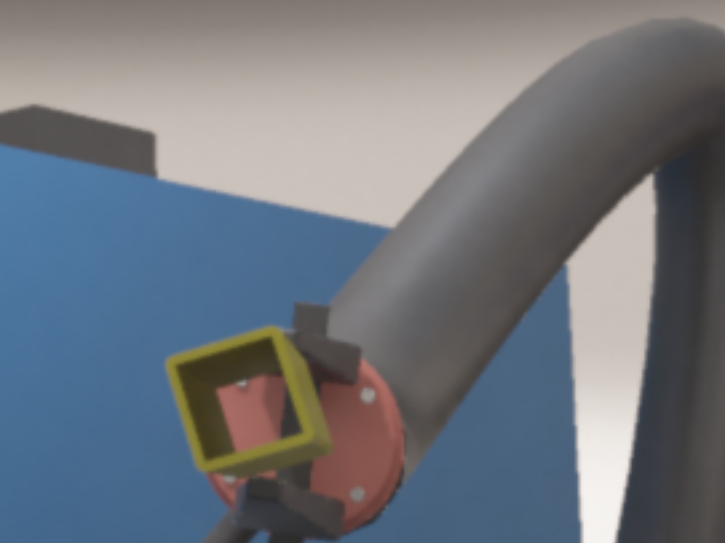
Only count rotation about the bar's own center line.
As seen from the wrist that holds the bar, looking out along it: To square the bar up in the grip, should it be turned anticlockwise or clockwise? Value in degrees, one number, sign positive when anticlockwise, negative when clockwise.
24
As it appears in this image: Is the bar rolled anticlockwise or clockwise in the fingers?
Anticlockwise
